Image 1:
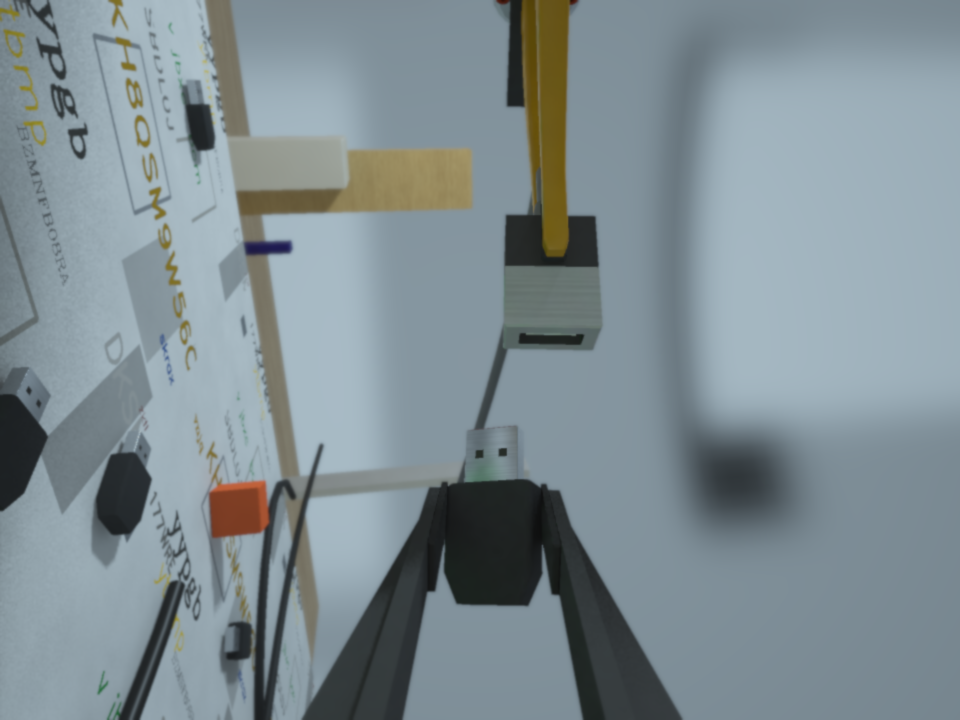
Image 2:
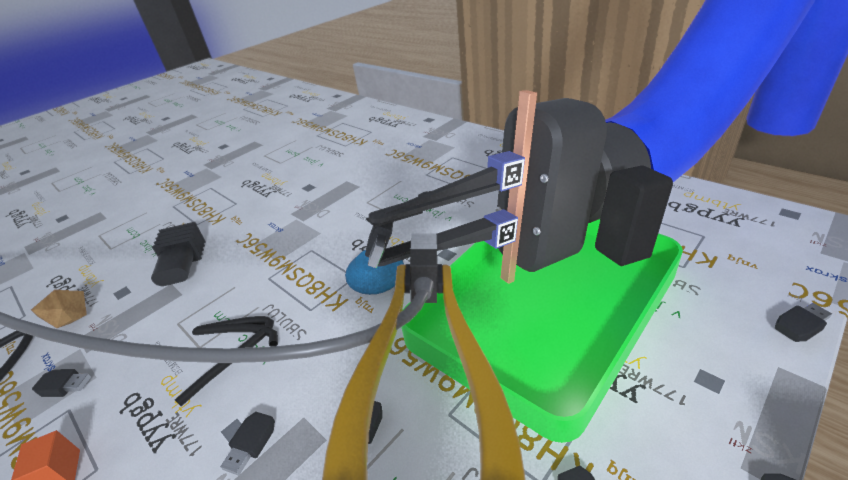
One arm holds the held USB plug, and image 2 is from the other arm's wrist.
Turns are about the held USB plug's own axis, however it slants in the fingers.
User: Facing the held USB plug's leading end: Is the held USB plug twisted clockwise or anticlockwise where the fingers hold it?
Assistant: clockwise
